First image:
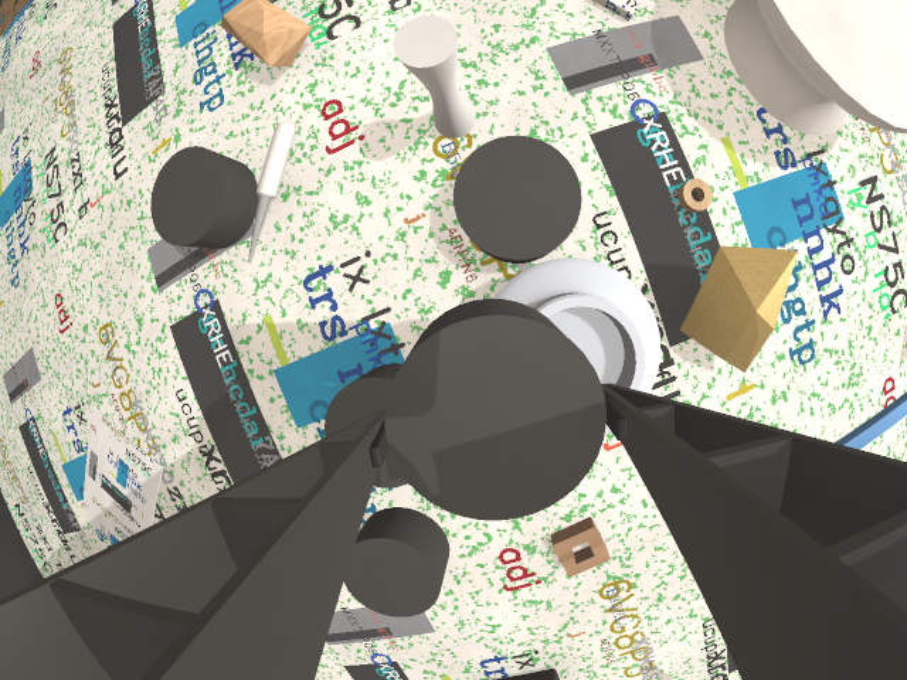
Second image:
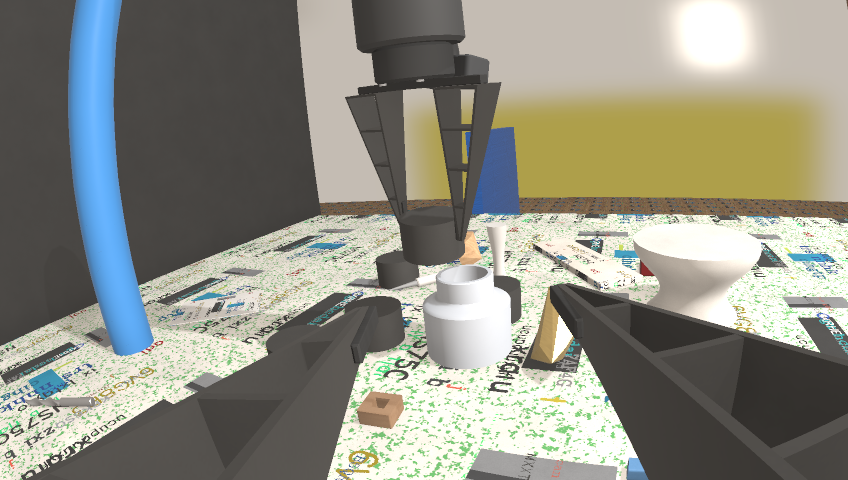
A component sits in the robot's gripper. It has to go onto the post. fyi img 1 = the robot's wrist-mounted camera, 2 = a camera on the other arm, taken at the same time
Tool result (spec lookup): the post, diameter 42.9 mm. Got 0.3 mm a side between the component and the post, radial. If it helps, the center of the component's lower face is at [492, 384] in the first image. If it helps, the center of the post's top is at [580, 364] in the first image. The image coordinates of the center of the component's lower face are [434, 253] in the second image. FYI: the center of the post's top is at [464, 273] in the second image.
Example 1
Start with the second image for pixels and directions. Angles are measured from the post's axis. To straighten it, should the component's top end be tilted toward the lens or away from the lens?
Away from the lens, 6.2 degrees.
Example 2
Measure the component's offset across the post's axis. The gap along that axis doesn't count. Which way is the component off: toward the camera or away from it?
Away from the camera, 16.2 mm.
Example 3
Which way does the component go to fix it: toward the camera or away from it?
Toward the camera, 16.2 mm.
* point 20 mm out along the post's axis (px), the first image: [592, 378]
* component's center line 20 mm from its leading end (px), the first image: [494, 410]
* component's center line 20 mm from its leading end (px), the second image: [431, 228]
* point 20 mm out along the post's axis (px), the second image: [462, 247]
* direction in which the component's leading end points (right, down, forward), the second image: [0.10, 0.93, 0.35]
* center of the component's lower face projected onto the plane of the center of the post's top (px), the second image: [435, 269]
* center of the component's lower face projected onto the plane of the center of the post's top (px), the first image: [493, 375]
